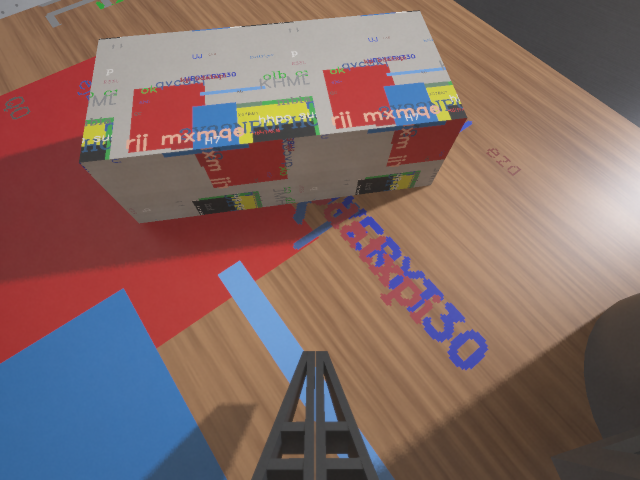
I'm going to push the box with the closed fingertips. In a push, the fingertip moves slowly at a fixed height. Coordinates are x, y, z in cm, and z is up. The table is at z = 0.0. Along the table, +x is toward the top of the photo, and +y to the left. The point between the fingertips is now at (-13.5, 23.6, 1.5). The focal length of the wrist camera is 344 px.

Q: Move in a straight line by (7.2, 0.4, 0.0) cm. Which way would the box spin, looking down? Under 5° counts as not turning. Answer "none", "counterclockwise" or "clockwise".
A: counterclockwise

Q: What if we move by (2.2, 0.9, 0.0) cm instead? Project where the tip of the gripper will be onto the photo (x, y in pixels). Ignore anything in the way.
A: (284, 276)
